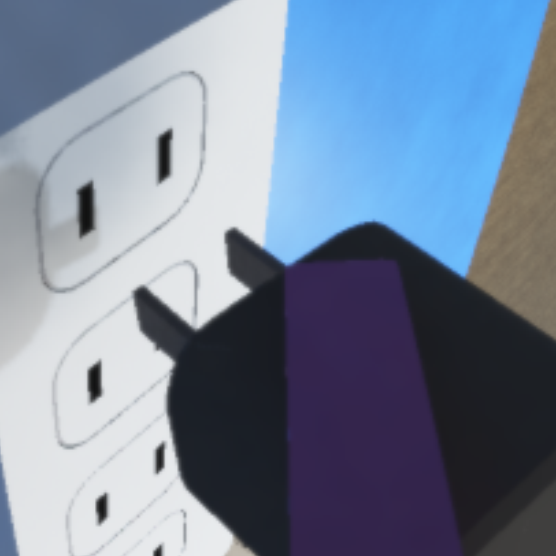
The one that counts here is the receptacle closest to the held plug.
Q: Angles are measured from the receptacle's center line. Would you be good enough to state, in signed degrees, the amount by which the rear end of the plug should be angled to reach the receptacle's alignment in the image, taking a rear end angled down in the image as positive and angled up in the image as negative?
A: -4.9°
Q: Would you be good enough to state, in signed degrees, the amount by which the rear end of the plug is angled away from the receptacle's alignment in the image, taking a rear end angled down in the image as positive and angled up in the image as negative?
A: +4.9°
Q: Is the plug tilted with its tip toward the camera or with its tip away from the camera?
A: It's tilted 10.0° with its tip away from the camera.
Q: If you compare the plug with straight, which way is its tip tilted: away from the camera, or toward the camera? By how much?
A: Away from the camera, 10.0 degrees
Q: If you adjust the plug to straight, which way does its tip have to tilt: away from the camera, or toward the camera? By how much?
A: Toward the camera, 10.0 degrees
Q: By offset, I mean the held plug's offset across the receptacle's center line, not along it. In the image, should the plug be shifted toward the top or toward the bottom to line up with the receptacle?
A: Toward the top
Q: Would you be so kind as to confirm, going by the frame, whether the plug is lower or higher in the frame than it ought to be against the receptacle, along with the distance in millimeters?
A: Lower, 5.4 mm
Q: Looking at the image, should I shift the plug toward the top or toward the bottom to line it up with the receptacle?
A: Shift it toward the top of the image.
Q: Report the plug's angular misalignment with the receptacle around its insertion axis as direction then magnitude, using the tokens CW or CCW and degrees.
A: CCW 5.7
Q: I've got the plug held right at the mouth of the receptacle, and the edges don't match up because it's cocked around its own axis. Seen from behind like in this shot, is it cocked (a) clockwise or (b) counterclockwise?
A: b
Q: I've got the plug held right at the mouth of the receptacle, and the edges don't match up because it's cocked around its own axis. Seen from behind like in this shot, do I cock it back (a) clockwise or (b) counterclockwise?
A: a
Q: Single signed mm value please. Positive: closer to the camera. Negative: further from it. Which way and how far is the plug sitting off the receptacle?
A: -2.4
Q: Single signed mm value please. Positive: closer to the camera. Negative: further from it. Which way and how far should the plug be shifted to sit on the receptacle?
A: 2.4
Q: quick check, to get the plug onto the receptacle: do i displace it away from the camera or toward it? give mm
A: toward the camera, 2.4 mm
